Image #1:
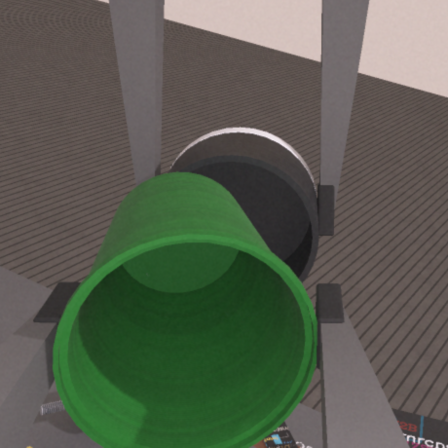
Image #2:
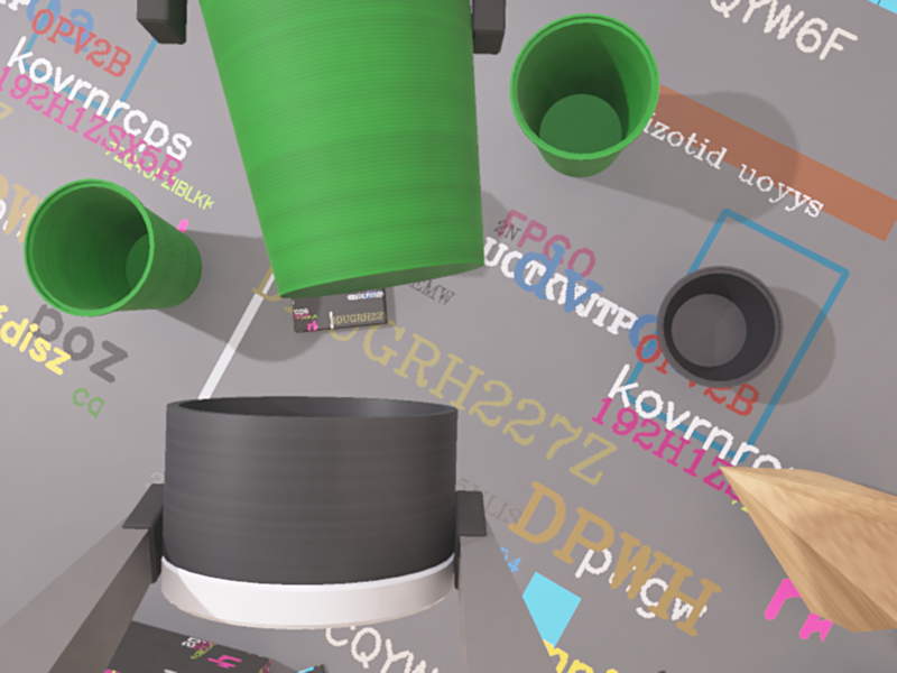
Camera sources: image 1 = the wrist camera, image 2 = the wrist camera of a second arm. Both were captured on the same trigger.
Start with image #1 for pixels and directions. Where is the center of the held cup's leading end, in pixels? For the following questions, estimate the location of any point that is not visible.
(179, 234)
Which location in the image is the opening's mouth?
(232, 237)
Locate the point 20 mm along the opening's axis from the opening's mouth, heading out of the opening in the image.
(226, 265)
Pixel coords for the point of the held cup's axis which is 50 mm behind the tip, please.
(188, 324)
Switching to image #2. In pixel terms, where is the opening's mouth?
(315, 405)
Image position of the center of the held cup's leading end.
(383, 281)
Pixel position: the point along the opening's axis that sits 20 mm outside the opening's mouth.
(318, 297)
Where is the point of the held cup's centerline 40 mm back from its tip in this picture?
(346, 54)
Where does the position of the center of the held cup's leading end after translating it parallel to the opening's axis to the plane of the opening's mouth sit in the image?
(379, 411)
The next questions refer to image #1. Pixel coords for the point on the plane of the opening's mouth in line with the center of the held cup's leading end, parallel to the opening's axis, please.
(190, 205)
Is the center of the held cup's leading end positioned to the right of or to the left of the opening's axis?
left
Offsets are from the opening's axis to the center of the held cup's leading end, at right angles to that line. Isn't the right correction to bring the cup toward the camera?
No
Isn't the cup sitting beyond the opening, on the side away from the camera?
No
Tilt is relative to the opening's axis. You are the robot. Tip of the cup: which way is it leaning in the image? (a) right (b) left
b
